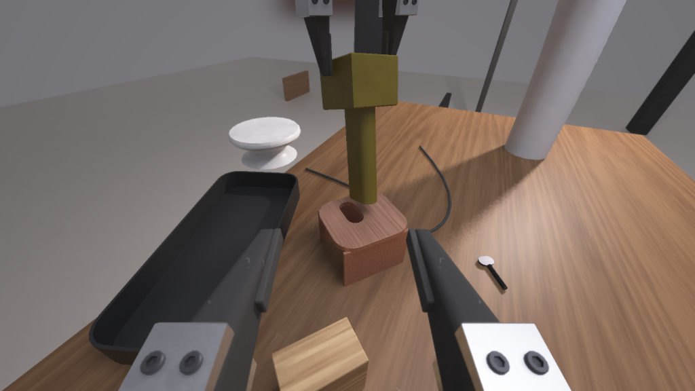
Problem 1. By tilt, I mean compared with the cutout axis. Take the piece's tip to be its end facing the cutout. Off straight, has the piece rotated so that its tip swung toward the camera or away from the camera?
Toward the camera
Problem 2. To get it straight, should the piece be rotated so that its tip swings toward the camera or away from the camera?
Away from the camera
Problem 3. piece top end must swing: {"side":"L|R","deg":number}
{"side":"R","deg":4.9}
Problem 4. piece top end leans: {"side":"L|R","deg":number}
{"side":"L","deg":4.9}
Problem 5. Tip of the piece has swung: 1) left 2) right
2
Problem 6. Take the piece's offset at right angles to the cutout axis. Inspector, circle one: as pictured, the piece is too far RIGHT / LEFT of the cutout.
Right
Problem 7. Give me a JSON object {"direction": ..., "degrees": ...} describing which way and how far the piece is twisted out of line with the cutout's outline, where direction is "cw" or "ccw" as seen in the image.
{"direction": "ccw", "degrees": 9.7}
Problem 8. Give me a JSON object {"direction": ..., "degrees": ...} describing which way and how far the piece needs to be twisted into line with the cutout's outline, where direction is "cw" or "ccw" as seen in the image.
{"direction": "cw", "degrees": 9.7}
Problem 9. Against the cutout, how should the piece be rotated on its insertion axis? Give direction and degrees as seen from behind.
Clockwise 9.7°
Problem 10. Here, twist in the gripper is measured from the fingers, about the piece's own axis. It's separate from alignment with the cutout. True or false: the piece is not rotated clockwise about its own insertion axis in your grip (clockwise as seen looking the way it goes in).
True
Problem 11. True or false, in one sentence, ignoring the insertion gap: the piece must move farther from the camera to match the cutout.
False, it must not move farther from the camera.
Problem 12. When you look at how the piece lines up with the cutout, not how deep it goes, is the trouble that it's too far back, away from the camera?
Yes
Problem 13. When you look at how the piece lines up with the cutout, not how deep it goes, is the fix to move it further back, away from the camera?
No
